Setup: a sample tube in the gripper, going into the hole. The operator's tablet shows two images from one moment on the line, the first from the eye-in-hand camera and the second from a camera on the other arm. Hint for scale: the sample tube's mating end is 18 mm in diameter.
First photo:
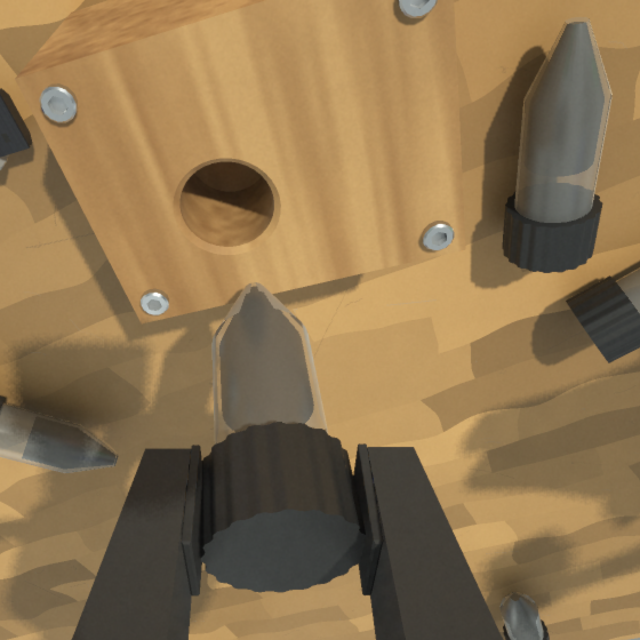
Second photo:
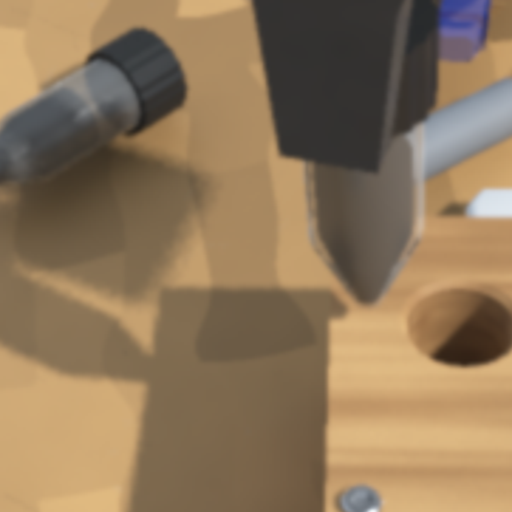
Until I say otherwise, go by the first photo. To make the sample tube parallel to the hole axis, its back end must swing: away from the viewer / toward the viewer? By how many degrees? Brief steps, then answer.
If it were straight, the sample tube would be seen about 37° from end-on
It's seen about 38° from end-on
Its back end leans 38 - 37 = 1° away from the viewer, so its tip points toward the viewer
So: 1 degree toward
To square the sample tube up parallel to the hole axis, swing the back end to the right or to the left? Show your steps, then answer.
Tip at (254, 291)
50 mm back along its center line: (279, 506)
If it were straight, that would be at (260, 501)
The difference has a component of 19.2 px to the right
At about 7.01 px/mm, that's 19.2 / 7.01 = 2.7 mm
Its back end leans asin(2.7 / 50) = 3° that way, so its tip points to the left
So: left
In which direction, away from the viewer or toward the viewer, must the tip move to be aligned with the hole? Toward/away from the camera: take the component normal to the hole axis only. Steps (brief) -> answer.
The first photo: tip at (254, 291), hole at (227, 209)
The second photo: tip at (367, 299), hole at (461, 321)
Let g be the gap along the axis, d the offset away from the first photo's camera, and s the offset to the right in the first photo
s ≈ 5.5 mm
In the first photo it looks 16.0 mm out along the axis: 0.48 g + 0.87 d - 0.04 s = 16.0
In the second photo it looks 2.4 mm out along the axis: 0.7 g + 0.12 d - 0.7 s = 2.4
Solving: g = 6.3 mm, d = 15.2 mm
So: toward
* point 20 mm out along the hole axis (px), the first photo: (225, 267)
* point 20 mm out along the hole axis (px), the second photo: (469, 234)
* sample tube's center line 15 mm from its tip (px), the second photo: (365, 235)
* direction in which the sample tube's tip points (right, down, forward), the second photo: [0.07, 0.67, 0.74]
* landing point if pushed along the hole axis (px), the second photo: (367, 325)
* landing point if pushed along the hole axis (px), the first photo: (253, 273)
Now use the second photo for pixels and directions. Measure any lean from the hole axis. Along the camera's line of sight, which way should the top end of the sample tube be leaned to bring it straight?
Away from the camera
